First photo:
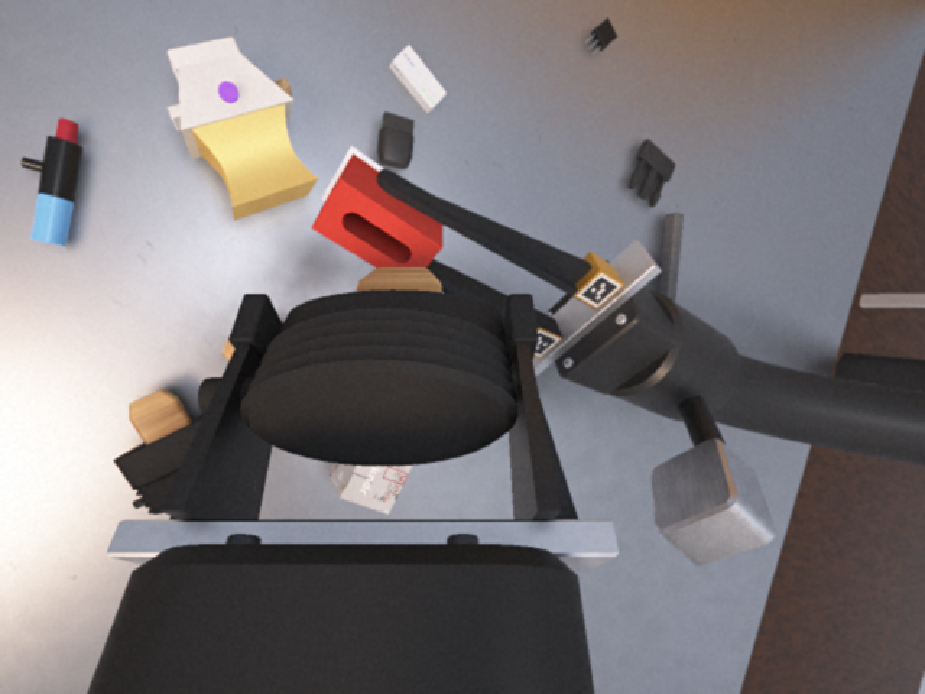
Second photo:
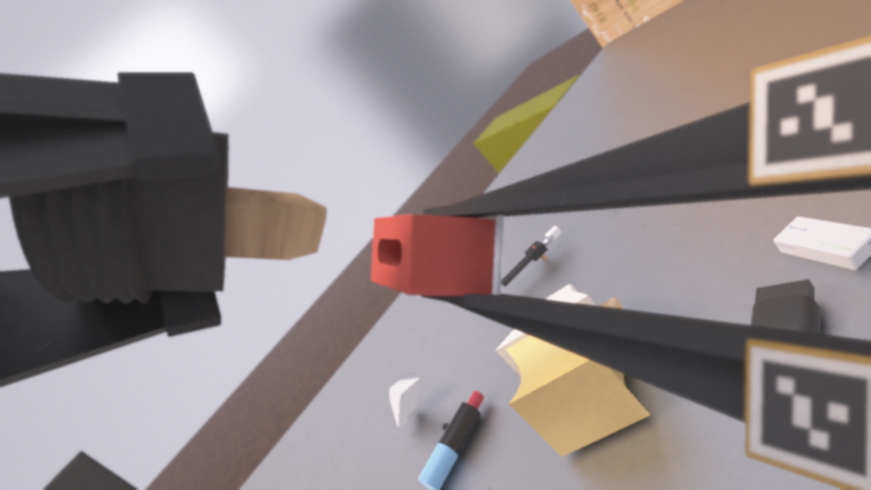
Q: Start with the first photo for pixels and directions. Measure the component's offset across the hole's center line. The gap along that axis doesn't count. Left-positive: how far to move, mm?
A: 9.8 mm
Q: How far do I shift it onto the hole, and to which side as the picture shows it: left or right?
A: 9.8 mm to the left
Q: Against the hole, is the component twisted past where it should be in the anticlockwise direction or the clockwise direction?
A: anticlockwise
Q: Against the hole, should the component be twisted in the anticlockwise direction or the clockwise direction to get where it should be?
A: clockwise
